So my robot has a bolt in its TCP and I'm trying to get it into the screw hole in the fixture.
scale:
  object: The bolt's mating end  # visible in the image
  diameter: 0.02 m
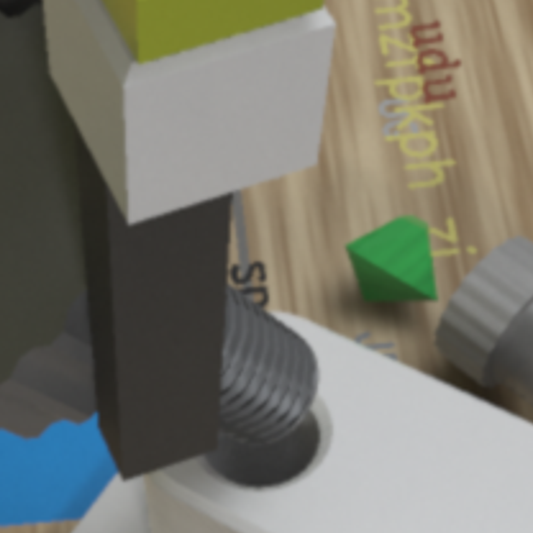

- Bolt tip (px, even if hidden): (266, 387)
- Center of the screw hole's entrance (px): (260, 429)
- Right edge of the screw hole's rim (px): (320, 429)
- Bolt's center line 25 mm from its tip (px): (183, 336)
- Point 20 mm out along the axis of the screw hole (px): (260, 356)
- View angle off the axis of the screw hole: 34 deg
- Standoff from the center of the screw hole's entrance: 11 mm
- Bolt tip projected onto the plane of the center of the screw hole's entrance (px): (265, 427)

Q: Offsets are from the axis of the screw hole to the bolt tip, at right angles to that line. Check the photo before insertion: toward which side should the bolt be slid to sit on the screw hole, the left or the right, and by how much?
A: The left, 1 mm

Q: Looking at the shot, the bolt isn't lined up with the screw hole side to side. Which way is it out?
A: Right

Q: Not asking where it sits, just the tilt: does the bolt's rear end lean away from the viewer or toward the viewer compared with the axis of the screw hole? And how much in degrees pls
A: 16 deg toward

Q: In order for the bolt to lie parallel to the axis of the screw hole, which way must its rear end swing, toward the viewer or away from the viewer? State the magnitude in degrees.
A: 16 deg away

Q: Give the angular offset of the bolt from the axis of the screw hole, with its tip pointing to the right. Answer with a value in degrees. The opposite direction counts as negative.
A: +29
